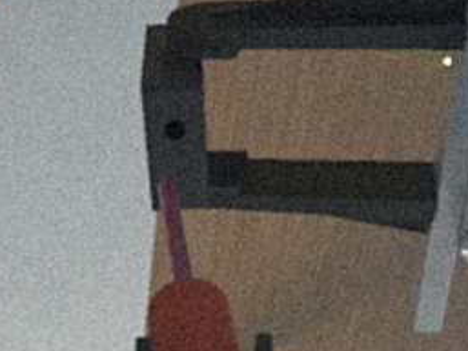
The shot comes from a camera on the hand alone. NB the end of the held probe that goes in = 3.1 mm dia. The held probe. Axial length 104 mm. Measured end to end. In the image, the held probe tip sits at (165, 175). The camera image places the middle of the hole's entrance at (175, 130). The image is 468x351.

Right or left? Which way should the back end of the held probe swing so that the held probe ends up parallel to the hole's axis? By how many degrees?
Left, 6 deg

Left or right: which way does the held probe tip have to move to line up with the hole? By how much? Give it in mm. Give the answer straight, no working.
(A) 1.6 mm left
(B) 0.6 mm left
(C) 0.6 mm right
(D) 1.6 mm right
D

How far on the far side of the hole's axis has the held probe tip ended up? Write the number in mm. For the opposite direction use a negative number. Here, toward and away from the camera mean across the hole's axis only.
-0.1

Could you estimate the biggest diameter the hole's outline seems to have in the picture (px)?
22 px

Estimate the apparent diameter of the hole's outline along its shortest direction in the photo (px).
21 px

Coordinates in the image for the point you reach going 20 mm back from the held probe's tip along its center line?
(175, 234)

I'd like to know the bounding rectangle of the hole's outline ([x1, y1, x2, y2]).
[164, 119, 186, 140]

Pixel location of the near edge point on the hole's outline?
(175, 119)

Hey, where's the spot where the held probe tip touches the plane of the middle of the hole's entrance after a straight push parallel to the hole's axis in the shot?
(167, 129)

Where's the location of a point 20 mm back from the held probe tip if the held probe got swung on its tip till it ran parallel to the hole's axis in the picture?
(162, 233)

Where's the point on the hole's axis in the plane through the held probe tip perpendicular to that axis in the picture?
(174, 176)
